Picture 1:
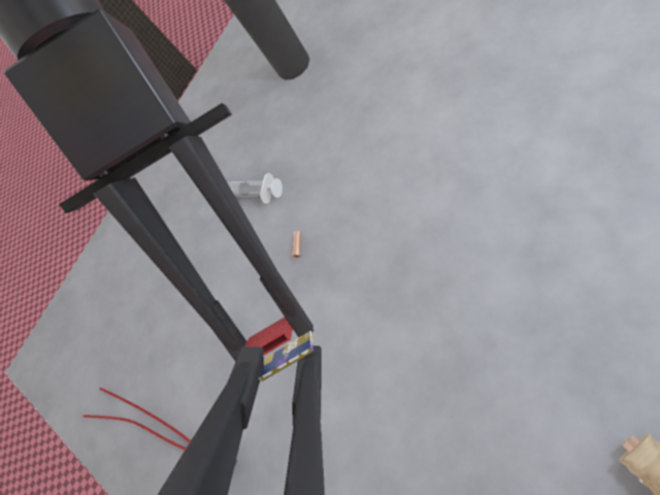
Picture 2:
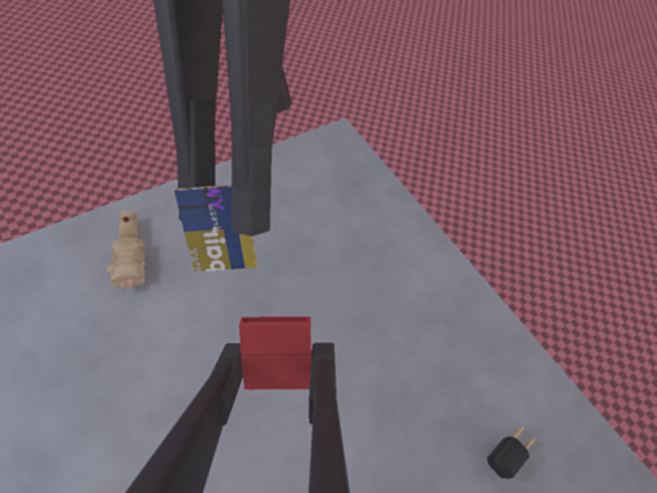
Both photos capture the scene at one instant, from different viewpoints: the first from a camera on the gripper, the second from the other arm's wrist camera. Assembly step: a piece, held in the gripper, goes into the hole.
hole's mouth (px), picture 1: [265, 348]
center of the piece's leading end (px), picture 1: [289, 345]
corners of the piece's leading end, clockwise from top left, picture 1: [266, 356], [310, 330], [312, 334], [268, 360]
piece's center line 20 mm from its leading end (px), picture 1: [287, 357]
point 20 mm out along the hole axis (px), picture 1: [260, 363]
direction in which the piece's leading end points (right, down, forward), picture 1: [-0.04, -0.02, 1.00]
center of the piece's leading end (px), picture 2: [225, 268]
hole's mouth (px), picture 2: [275, 319]
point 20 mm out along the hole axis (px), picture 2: [272, 273]
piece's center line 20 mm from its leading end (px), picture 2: [215, 219]
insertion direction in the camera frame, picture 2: [0.00, 0.94, 0.35]
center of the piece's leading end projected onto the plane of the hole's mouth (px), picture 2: [230, 321]
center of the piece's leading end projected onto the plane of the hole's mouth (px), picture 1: [292, 330]
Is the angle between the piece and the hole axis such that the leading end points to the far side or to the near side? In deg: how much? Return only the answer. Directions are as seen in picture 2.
4° to the far side
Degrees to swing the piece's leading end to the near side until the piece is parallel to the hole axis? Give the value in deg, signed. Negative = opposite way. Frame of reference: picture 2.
4
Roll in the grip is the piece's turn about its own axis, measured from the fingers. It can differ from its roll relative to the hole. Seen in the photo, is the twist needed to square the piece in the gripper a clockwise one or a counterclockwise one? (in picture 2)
It's a clockwise twist.
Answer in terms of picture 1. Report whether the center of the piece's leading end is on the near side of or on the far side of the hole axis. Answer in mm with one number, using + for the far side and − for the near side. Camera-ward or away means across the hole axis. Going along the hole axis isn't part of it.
-13.3
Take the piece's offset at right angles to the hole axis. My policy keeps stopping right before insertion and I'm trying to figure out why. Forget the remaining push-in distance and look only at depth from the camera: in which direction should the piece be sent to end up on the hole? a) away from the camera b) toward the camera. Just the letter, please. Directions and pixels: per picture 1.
a
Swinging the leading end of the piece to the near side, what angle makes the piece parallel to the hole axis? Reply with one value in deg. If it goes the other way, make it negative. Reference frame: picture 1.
7
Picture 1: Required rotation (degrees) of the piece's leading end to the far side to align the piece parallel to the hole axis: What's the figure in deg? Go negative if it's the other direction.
-7
